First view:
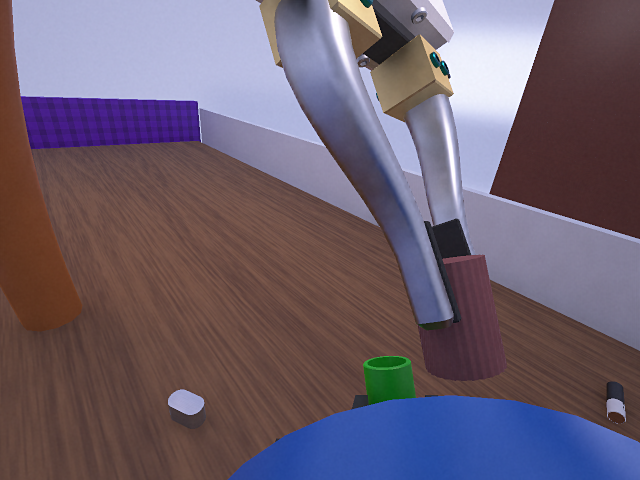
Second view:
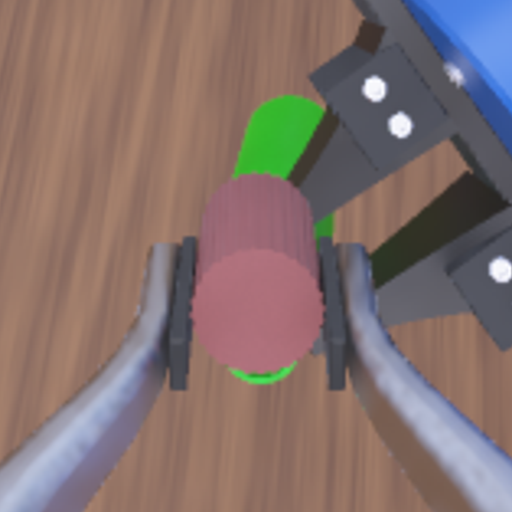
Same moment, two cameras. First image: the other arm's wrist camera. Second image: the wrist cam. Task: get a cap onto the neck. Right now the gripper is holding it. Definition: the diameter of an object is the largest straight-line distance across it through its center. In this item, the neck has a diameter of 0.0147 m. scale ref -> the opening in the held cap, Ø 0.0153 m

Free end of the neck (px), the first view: (386, 361)
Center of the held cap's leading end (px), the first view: (464, 365)
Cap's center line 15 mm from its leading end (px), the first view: (453, 308)
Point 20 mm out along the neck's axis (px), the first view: (377, 296)
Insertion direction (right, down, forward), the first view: [0.11, 0.99, -0.12]
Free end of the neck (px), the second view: (258, 347)
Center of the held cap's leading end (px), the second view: (257, 225)
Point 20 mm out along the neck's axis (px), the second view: (247, 420)
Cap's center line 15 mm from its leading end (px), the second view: (257, 268)
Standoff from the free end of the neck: 1.0 mm
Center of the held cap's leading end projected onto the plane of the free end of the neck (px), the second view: (258, 223)
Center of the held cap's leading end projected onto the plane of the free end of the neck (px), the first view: (465, 369)
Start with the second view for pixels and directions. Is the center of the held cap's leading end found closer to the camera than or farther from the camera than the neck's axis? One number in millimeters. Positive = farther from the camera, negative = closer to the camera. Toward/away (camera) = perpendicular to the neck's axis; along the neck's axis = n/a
-23.2
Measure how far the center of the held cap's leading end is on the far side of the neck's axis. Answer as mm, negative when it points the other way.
-23.2
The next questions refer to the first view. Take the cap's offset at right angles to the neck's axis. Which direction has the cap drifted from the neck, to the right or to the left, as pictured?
It has drifted to the right.
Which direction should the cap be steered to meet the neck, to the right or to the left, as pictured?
It should be steered to the left.
